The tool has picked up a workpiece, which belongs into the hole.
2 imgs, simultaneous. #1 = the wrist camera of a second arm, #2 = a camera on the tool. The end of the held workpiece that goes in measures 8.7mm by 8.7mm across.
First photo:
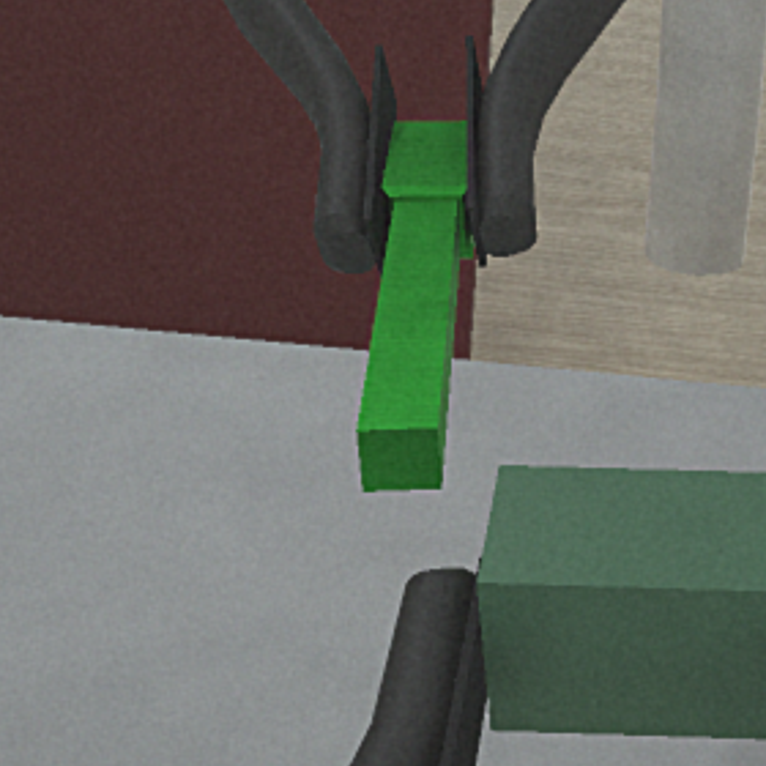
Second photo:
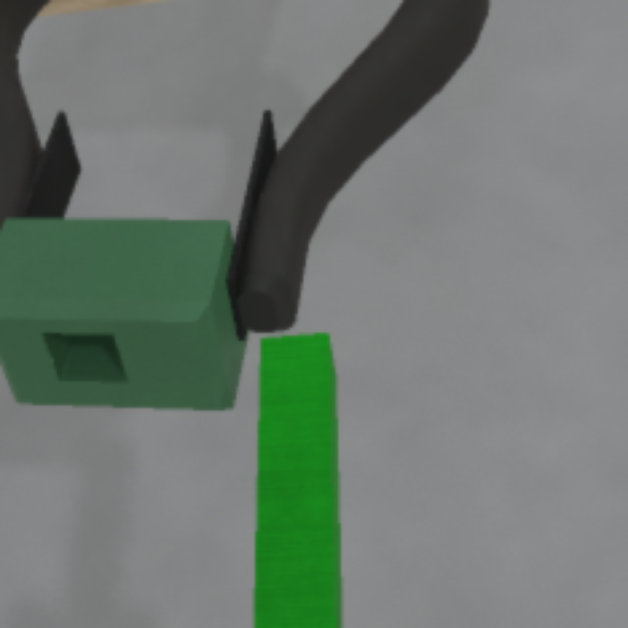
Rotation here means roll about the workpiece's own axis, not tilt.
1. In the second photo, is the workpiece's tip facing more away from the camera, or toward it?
Away
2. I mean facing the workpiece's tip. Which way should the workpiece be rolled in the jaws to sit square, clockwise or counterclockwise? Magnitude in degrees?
6° counterclockwise
